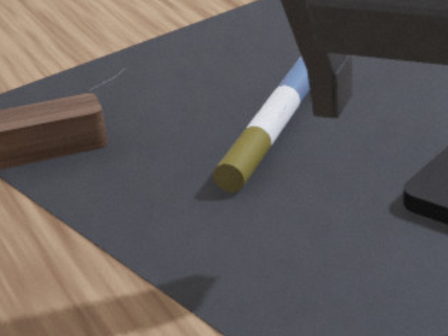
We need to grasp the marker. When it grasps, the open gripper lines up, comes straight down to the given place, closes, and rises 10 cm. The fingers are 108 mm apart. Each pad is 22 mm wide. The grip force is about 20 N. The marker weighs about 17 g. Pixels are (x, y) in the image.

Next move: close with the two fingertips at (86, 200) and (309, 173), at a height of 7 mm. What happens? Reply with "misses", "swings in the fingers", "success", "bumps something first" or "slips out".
slips out
